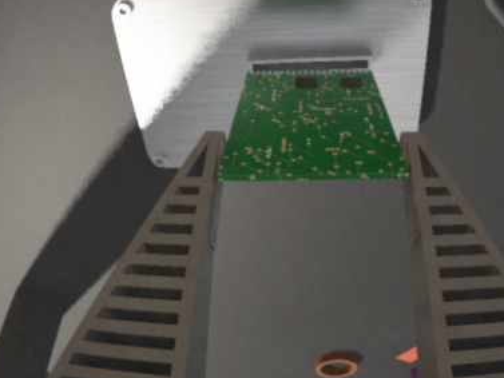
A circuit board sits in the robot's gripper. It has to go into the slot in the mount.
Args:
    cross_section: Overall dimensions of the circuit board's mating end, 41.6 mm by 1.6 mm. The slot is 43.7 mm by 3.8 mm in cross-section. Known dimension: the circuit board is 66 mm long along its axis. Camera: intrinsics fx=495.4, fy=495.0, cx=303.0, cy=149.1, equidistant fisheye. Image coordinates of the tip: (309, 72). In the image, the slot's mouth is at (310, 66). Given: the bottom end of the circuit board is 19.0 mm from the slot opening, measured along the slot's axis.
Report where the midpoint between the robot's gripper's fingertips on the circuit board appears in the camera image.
(312, 138)
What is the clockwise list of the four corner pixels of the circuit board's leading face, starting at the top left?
(248, 71), (370, 69), (370, 74), (248, 75)
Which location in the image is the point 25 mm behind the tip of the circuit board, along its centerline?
(310, 101)
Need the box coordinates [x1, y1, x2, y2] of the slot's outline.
[252, 59, 368, 73]
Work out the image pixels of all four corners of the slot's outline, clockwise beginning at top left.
(252, 64), (368, 59), (368, 68), (253, 73)
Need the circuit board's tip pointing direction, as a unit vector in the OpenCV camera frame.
[0.00, -0.48, 0.88]
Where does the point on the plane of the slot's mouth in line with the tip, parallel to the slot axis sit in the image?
(308, 46)
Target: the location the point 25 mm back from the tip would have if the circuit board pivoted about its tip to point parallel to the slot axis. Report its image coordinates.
(312, 114)
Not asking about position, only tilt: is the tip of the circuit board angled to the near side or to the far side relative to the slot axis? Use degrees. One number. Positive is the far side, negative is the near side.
10
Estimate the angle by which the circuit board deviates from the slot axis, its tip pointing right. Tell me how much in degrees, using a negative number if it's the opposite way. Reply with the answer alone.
0
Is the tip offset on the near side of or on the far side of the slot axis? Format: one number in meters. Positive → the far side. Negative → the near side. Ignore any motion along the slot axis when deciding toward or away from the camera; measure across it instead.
-0.008
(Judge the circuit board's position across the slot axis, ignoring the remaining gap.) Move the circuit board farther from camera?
Yes
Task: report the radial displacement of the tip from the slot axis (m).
0.008
